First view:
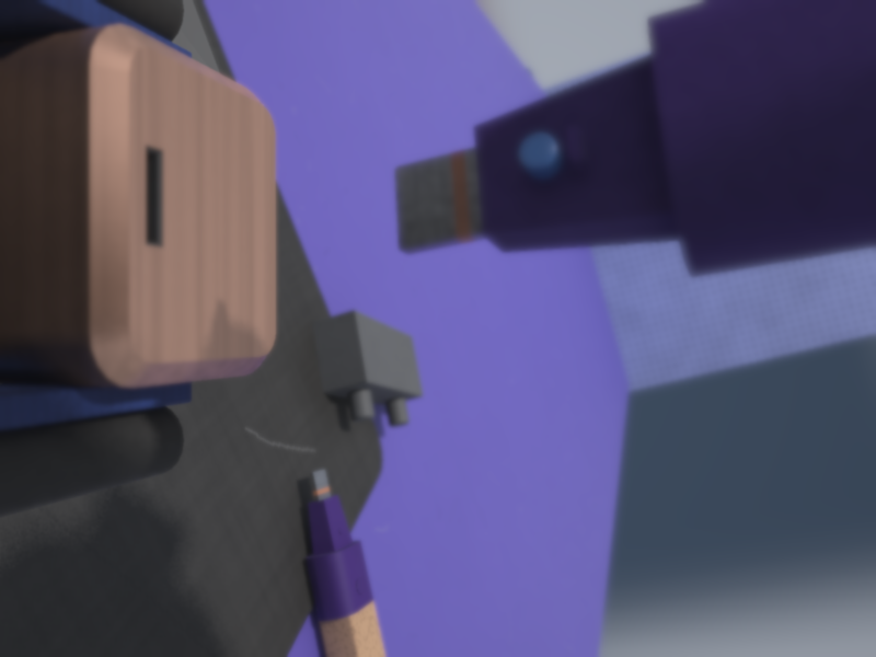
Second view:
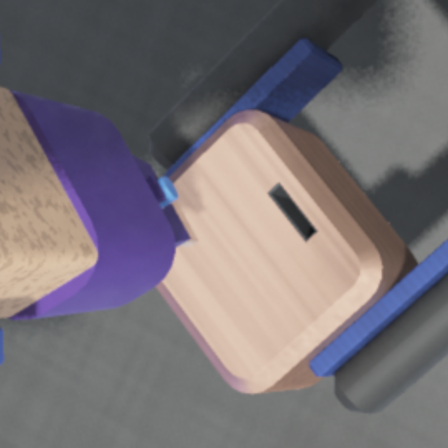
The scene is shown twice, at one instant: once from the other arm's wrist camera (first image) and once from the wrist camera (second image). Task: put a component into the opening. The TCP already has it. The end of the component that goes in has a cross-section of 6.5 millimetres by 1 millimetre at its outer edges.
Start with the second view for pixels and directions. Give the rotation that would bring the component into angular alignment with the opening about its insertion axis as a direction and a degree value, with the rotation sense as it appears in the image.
anticlockwise 11.2 deg

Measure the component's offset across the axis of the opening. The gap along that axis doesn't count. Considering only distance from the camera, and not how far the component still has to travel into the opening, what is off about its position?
It is too far from the camera

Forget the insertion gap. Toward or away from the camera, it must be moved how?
Toward the camera

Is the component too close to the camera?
No.

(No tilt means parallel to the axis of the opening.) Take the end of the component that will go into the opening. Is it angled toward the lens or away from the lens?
Away from the lens

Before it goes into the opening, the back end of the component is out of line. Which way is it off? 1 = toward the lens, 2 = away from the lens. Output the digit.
1

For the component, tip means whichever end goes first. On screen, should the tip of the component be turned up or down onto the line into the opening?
down

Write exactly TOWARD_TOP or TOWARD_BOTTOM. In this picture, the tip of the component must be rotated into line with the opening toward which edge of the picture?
TOWARD_BOTTOM

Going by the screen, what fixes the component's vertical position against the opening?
Bring it higher
